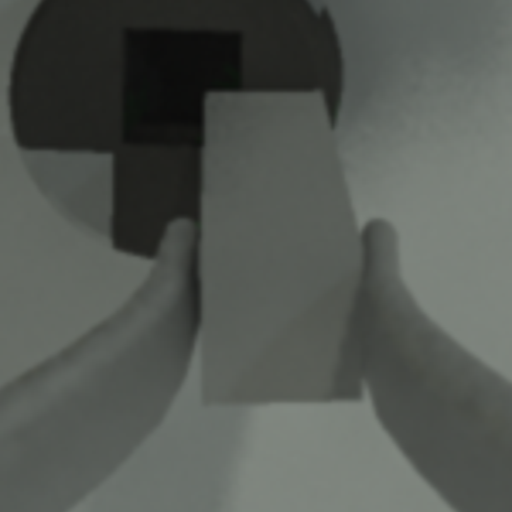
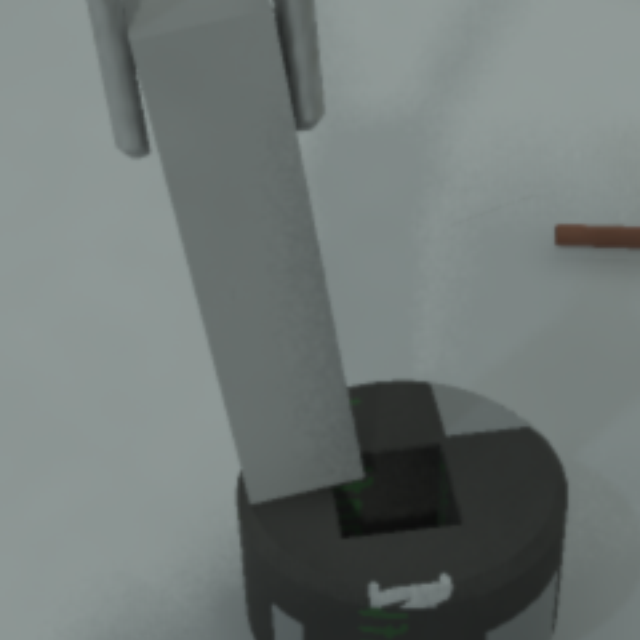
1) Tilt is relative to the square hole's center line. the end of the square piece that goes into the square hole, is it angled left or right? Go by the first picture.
left
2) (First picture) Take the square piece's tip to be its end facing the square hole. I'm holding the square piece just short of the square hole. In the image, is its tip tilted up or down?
Up
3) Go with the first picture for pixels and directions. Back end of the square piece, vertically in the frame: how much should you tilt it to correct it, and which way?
2°, up
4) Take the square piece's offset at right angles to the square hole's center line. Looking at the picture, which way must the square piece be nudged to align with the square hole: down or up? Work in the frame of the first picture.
Up
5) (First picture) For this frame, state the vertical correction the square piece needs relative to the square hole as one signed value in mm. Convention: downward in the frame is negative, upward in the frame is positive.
+7.4 mm
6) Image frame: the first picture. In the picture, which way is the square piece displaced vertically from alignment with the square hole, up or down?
Down
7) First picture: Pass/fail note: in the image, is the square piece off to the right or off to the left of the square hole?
Off to the right
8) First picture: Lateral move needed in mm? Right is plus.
-10.8 mm
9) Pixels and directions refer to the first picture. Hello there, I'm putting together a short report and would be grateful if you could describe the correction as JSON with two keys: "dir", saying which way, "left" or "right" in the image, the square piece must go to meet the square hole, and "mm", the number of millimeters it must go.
{"dir": "left", "mm": 10.8}
